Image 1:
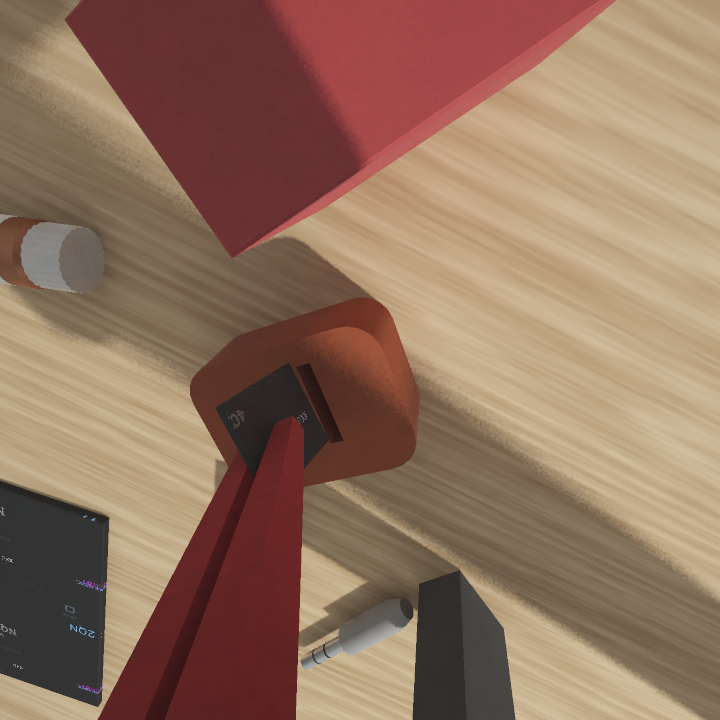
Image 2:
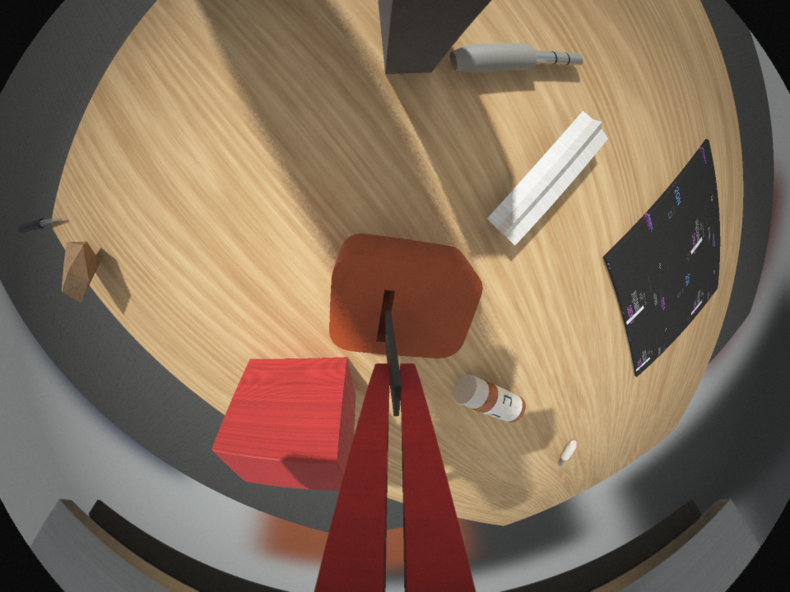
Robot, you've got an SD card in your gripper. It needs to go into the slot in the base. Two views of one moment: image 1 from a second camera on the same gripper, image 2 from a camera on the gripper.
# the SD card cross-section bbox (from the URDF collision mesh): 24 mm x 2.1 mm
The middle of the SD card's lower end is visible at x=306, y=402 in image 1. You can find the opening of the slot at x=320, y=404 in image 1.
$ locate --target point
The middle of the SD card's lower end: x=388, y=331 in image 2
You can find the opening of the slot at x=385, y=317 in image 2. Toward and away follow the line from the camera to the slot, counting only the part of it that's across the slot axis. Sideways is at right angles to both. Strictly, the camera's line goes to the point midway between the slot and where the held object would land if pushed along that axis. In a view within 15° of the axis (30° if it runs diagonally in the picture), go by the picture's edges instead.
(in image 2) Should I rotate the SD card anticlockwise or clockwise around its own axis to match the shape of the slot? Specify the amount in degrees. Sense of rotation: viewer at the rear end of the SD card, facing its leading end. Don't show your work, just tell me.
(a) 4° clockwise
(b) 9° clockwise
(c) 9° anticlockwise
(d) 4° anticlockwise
b

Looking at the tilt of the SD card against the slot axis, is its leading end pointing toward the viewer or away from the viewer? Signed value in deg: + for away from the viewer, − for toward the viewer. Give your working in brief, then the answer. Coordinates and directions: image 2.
If it were straight, the SD card would be seen about 38° from end-on
It's seen about 50° from end-on
Its rear end leans 50 - 38 = 12° away from the viewer, so its leading end points toward the viewer
Answer: -12

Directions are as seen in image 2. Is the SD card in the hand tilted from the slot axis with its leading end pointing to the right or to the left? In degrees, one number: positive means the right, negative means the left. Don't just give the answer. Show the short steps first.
Leading end at x=388, y=331
30 mm back along its center line: x=396, y=397
If it were straight, that would be at x=391, y=388
The difference has a component of 5.0 px to the right
At about 3.02 px/mm, that's 5.0 / 3.02 = 1.7 mm
Its rear end leans asin(1.7 / 30) = 3° that way, so its leading end points to the left
Answer: -3

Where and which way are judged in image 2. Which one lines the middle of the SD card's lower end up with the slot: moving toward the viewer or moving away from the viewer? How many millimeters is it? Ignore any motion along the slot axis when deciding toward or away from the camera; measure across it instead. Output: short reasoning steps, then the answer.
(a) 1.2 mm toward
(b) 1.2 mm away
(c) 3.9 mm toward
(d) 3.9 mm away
Image 2: leading end at x=388, y=331, slot at x=385, y=317
Image 1: leading end at x=306, y=402, slot at x=320, y=404
Let g be the gap along the axis, d the offset away from image 2's camera, and s the offset to the right in image 2
s ≈ 0.9 mm
In image 2 it looks 5.7 mm out along the axis: 0.58 g + 0.82 d - 0.01 s = 5.7
In image 1 it looks 1.1 mm out along the axis: 0.55 g - 0.49 d + 0.68 s = 1.1
Solving: g = 4.3 mm, d = 3.9 mm
Answer: c
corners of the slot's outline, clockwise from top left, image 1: x=296, y=366, x=309, y=363, x=343, y=440, x=330, y=443
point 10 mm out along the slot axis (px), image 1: x=311, y=423
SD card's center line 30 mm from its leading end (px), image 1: x=250, y=451
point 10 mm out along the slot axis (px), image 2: x=385, y=332
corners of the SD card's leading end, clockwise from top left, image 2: x=385, y=311, x=390, y=310, x=390, y=349, x=385, y=349
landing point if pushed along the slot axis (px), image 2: x=387, y=325
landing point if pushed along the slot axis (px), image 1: x=310, y=395
